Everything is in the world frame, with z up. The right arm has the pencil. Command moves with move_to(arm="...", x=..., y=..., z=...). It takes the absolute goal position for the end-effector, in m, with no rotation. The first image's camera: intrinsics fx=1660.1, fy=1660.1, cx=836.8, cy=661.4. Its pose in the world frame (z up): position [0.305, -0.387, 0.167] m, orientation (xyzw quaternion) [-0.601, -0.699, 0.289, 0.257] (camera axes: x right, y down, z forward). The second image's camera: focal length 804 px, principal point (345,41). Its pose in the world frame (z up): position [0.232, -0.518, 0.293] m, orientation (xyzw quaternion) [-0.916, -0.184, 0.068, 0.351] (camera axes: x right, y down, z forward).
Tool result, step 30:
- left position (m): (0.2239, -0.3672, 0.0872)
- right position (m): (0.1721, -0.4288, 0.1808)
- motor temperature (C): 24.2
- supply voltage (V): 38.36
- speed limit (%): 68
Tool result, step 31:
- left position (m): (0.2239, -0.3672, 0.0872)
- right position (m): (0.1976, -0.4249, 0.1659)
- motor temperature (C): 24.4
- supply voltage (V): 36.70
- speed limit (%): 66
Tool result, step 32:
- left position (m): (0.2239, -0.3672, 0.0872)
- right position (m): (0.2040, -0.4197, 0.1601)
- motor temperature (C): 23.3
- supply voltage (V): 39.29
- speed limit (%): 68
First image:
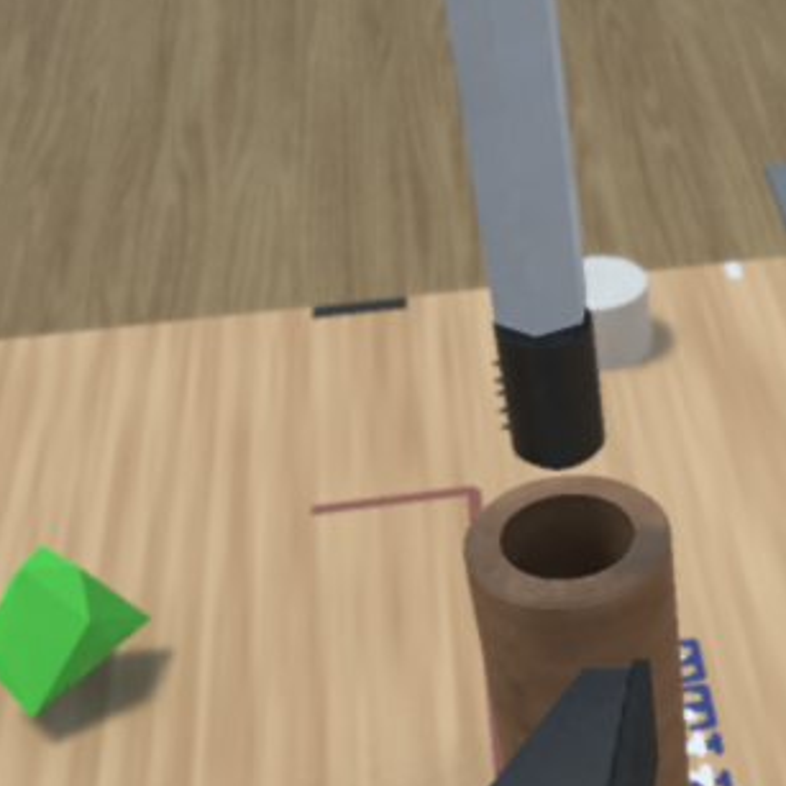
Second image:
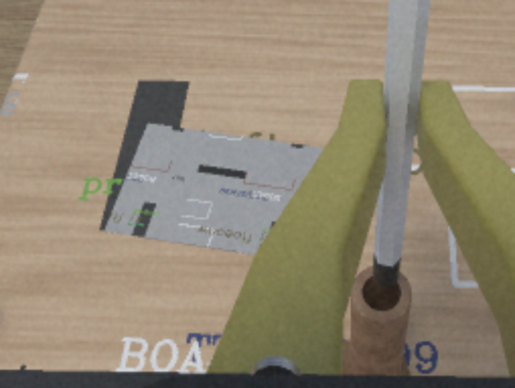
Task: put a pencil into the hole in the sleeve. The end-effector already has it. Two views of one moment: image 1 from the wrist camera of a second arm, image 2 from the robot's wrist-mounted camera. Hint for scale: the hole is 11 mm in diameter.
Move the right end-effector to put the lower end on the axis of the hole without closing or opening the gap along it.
move_to(arm="right", x=0.2034, y=-0.4202, z=0.1601)
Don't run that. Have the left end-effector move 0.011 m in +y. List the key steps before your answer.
Now at (0.2239, -0.3672, 0.0872)
Move by (0.0000, 0.0110, 0.0000)
x: 0.2239 + 0.0000 = 0.2239
y: -0.3672 + 0.0110 = -0.3562
z: 0.0872 + 0.0000 = 0.0872
Answer: move_to(arm="left", x=0.2239, y=-0.3562, z=0.0872)
